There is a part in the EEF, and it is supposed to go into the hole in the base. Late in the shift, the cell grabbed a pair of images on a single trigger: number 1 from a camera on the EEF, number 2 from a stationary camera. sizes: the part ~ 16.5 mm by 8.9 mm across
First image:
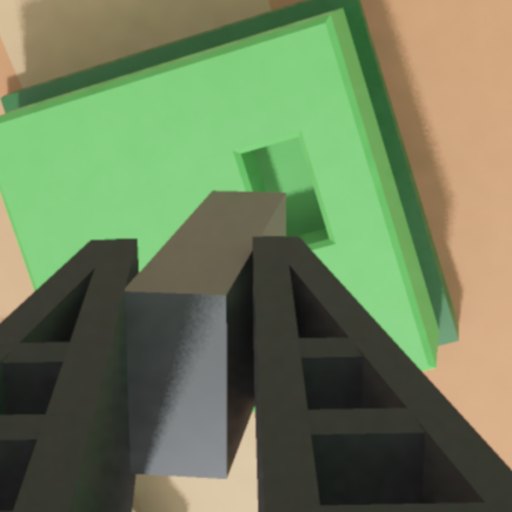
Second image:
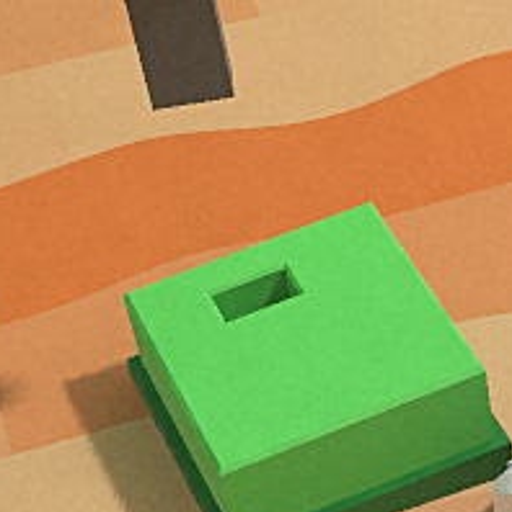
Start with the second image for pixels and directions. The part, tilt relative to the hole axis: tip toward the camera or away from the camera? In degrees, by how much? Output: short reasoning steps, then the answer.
If it were straight, the part would be seen about 54° from end-on
It's seen about 55° from end-on
Its rear end leans 55 - 54 = 1° away from the camera, so its tip points toward the camera
Answer: 1 deg toward
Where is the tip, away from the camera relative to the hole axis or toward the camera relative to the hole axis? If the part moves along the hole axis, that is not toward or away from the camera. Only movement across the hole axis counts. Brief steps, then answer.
The second image: tip at (192, 90), hole at (254, 292)
The first image: tip at (249, 258), hole at (284, 197)
Let g be the gap along the axis, d the offset away from the second image's camera, and s the offset to the right in the second image
s ≈ -2.8 mm
In the second image it looks 42.0 mm out along the axis: 0.75 g + 0.66 d = 42.0
In the first image it looks 8.5 mm out along the axis: 0.24 g - 0.63 d + 0.74 s = 8.5
Solving: g = 53.0 mm, d = 3.4 mm
Answer: away
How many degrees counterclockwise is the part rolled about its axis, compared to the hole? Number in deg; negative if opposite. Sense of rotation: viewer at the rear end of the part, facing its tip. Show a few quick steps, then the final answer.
Across its tip, its midline runs from (152, 97) to (233, 84)
Matched to the hole, that would run from (154, 104) to (230, 77)
So it's rolled about 18° clockwise
Answer: -18
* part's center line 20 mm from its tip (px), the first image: (222, 304)
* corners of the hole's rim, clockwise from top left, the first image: (239, 154), (297, 137), (329, 240), (271, 255)
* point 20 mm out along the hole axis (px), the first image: (265, 223)
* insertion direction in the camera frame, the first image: [0.16, -0.20, 0.97]
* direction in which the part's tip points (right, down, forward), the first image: [0.14, -0.20, 0.97]
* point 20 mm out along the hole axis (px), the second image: (238, 223)
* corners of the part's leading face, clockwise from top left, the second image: (151, 84), (232, 71), (234, 97), (152, 110)
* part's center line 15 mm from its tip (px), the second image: (177, 28)
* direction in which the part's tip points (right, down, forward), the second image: [0.11, 0.64, 0.76]
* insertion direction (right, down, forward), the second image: [0.11, 0.62, 0.78]
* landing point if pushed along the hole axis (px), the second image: (239, 285)
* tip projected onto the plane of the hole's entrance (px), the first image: (304, 178)
